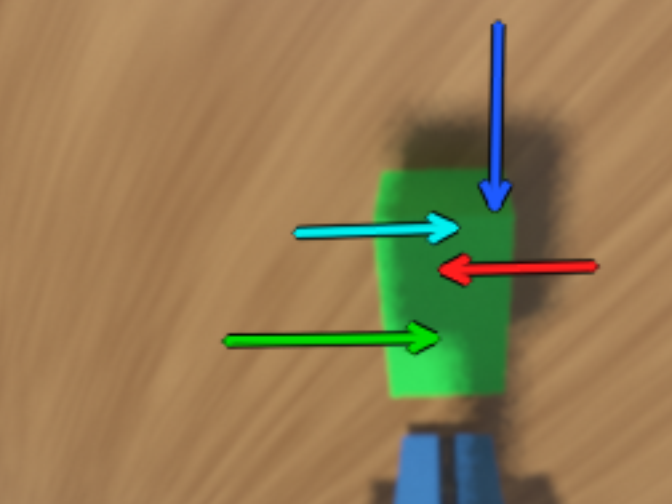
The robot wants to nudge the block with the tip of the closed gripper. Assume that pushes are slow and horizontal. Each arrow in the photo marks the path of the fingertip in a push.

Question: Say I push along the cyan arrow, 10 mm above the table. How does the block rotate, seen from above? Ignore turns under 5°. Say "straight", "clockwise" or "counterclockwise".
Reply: clockwise
